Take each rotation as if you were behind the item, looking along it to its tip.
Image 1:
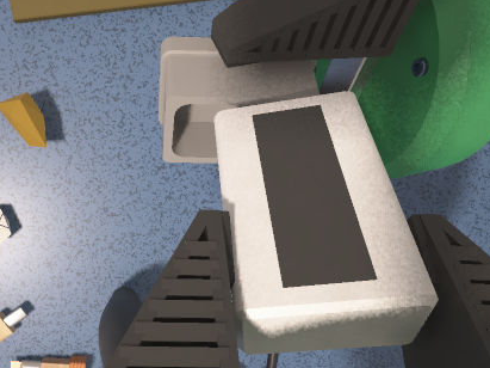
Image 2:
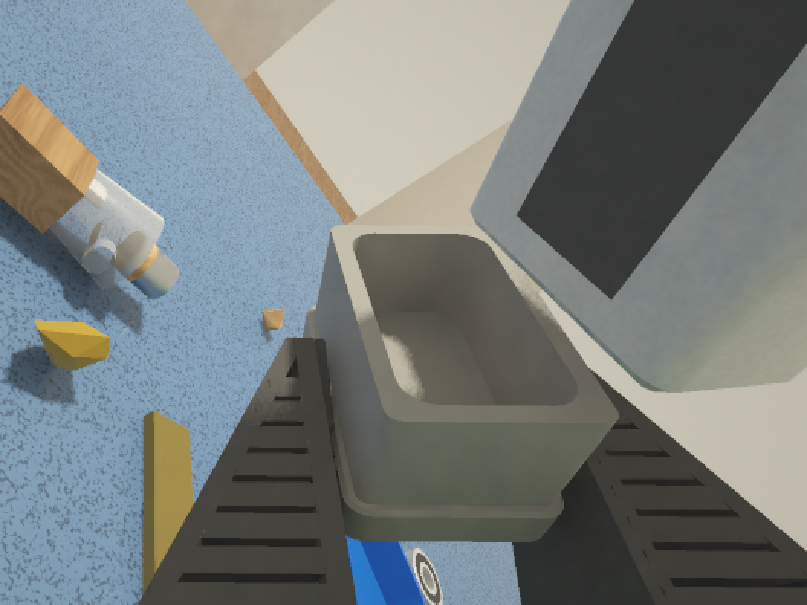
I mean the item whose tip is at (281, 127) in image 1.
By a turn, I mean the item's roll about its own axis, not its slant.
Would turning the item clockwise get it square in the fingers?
Yes
